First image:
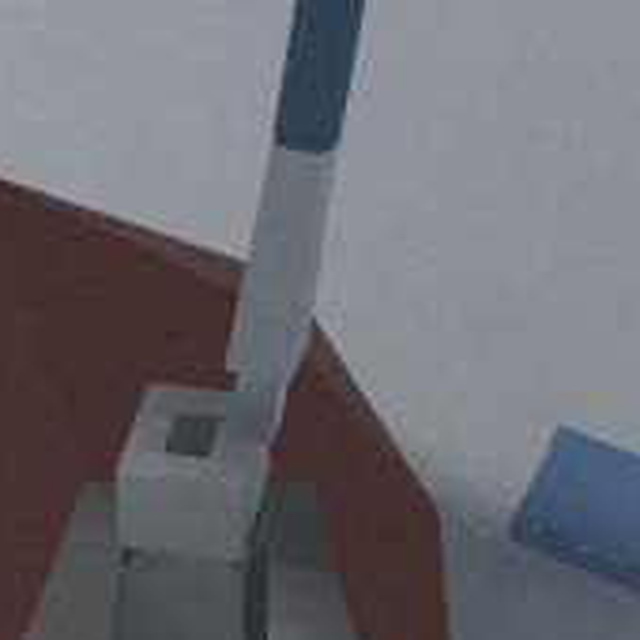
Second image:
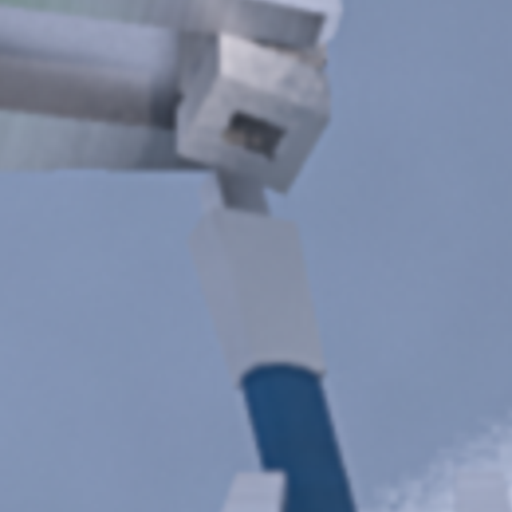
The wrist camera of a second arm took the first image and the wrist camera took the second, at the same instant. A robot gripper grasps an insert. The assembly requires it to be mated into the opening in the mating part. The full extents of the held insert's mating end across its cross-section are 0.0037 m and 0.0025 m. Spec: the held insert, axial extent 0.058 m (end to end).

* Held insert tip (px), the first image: (254, 429)
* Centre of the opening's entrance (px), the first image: (193, 433)
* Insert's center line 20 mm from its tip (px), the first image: (312, 100)
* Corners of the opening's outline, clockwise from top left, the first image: (178, 410), (223, 415), (209, 456), (163, 451)
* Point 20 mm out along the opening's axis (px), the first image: (182, 139)
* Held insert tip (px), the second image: (228, 181)
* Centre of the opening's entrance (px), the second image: (253, 135)
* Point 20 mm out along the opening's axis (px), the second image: (255, 311)
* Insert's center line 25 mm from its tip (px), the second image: (303, 468)
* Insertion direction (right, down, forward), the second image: [-0.07, -0.60, 0.79]
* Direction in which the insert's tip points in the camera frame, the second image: [-0.25, -0.76, 0.60]
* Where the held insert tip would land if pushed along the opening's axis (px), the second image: (228, 173)
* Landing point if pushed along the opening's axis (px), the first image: (254, 442)
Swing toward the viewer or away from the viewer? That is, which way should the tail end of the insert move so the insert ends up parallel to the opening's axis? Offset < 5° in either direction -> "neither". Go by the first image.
Toward
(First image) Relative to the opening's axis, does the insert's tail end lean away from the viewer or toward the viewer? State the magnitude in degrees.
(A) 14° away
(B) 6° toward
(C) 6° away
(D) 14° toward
A
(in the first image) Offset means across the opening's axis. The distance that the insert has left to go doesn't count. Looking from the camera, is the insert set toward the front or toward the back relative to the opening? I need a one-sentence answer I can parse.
It is set toward the front.
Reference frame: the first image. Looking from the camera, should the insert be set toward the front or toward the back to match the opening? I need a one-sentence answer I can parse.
It should be set toward the back.
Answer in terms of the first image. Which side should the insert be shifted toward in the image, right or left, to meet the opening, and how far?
Left, 4 mm
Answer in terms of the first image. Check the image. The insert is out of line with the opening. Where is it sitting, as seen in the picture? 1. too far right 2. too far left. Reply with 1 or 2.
1
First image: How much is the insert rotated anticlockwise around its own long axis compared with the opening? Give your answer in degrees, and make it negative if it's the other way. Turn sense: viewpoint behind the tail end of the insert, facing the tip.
-1
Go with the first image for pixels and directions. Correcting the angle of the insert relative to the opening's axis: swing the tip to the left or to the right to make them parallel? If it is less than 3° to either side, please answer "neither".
Right
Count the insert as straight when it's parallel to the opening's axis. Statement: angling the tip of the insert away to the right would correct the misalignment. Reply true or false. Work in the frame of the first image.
true
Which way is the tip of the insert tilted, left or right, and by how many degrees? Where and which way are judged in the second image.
Left, 11 degrees
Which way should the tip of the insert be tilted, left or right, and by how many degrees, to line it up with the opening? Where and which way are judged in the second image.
Right, 11 degrees
